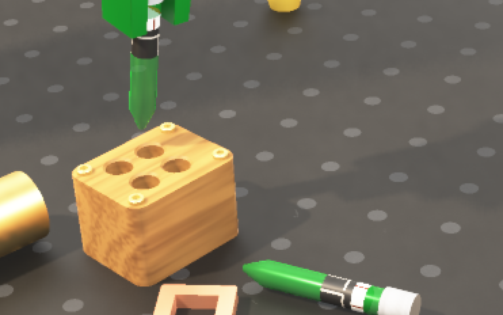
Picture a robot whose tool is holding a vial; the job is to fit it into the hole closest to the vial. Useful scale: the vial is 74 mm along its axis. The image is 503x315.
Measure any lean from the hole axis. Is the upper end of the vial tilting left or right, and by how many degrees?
Right, 8 degrees
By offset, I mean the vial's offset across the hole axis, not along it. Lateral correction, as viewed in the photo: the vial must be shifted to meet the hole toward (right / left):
Right
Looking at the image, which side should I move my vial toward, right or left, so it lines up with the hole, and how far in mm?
Right, 2.6 mm
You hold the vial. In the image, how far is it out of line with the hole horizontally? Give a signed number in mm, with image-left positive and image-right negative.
+2.6 mm
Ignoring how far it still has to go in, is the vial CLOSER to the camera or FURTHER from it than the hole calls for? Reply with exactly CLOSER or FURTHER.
FURTHER
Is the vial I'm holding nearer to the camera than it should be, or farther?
It's farther than it should be.
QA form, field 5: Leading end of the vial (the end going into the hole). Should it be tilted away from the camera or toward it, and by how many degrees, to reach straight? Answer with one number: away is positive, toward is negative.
-4°
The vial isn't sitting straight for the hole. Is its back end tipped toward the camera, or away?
Toward
